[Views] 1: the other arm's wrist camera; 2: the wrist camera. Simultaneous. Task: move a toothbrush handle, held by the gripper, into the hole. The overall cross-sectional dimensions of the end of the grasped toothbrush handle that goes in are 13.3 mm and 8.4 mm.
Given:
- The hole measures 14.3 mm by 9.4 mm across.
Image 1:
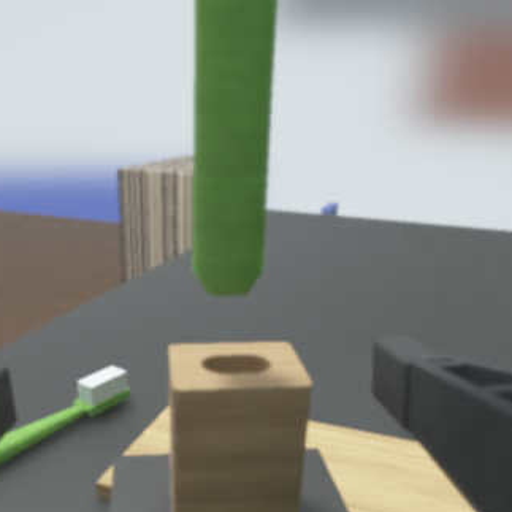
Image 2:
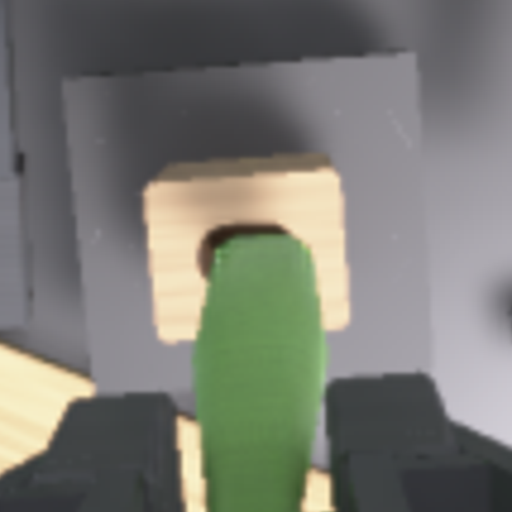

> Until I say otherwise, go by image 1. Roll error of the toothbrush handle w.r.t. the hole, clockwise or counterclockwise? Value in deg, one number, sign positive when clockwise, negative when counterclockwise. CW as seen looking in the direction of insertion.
0
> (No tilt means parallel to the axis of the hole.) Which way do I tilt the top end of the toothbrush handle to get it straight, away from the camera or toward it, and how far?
Toward the camera, 2 degrees
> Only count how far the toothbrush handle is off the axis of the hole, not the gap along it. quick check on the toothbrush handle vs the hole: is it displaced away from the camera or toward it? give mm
toward the camera, 1 mm
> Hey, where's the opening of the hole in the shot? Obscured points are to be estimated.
(236, 363)
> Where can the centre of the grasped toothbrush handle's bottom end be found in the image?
(227, 292)
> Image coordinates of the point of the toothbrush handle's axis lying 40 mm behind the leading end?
(234, 54)
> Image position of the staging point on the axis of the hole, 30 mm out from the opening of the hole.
(242, 213)
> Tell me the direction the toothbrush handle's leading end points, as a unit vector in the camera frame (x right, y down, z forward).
[-0.01, 0.91, 0.41]
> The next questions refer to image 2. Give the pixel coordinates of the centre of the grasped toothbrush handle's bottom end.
(263, 263)
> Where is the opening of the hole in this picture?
(247, 256)
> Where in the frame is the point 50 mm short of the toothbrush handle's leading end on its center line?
(260, 340)
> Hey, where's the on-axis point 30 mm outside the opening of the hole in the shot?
(243, 286)
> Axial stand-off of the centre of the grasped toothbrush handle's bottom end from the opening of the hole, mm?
15 mm
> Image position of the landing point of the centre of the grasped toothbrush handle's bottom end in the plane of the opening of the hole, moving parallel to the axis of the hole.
(264, 249)
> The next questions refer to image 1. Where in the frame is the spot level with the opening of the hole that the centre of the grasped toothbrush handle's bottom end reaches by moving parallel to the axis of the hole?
(225, 365)
